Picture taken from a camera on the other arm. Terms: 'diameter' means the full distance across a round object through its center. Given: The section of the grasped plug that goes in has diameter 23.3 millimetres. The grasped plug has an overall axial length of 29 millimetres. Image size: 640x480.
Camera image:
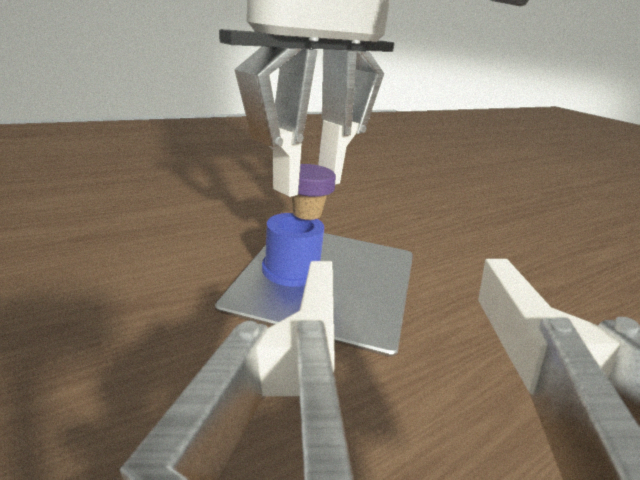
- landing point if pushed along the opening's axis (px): (306, 216)
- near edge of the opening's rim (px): (294, 233)
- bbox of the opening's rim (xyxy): [277, 216, 314, 233]
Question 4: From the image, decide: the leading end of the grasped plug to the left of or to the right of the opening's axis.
right
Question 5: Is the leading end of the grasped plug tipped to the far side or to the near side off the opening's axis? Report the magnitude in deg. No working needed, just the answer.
0.0 degrees
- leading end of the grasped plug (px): (307, 213)
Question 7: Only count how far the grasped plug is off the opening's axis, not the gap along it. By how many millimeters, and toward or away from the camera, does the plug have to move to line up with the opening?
15 mm toward the camera.
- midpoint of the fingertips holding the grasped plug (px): (307, 185)
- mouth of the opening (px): (295, 224)
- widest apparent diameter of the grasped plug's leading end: 28 px
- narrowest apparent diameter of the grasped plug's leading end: 11 px
